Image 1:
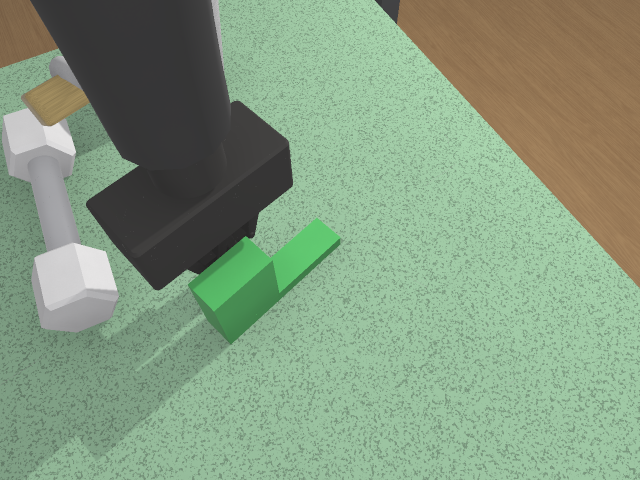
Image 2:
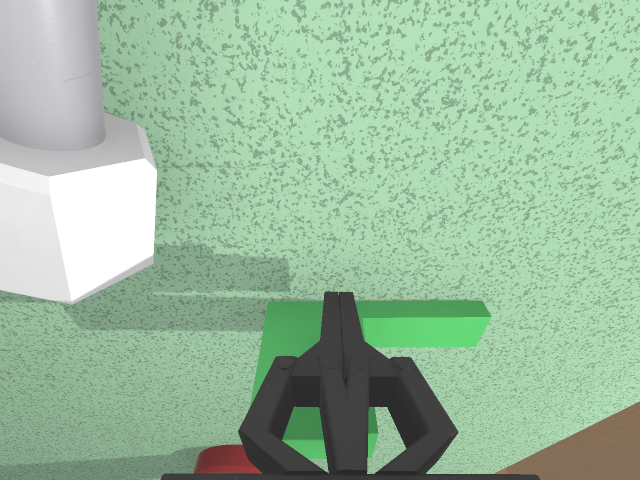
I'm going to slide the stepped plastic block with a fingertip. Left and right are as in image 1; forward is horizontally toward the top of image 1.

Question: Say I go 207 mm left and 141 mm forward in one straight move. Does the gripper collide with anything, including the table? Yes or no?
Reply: Yes
